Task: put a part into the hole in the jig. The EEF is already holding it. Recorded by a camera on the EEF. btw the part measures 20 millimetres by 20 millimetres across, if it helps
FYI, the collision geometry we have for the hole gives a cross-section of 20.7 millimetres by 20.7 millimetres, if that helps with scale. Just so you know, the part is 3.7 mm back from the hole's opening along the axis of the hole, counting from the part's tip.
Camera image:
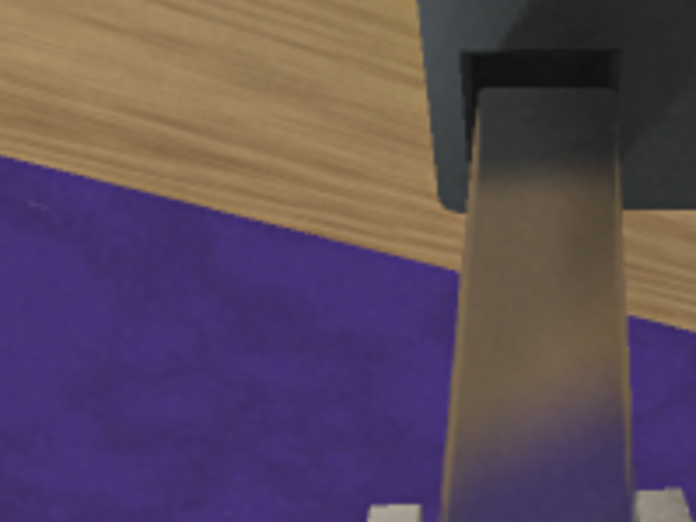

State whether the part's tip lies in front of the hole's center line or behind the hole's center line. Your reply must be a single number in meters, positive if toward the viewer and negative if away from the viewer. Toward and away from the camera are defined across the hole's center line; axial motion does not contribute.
-0.002

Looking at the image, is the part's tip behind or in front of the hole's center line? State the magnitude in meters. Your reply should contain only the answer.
0.002 m behind

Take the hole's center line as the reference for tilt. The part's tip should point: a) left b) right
a

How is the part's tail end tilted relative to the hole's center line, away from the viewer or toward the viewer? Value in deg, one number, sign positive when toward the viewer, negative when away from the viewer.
-5.8
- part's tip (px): (548, 141)
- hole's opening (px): (541, 118)
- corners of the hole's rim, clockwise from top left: (468, 58), (612, 57), (606, 171), (476, 173)
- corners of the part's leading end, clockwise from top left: (477, 87), (617, 88), (611, 189), (485, 188)
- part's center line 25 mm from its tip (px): (545, 267)
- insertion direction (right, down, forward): [-0.03, -0.71, 0.70]
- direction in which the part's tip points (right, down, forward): [0.01, -0.78, 0.63]
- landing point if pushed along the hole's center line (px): (547, 126)
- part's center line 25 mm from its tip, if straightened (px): (551, 253)
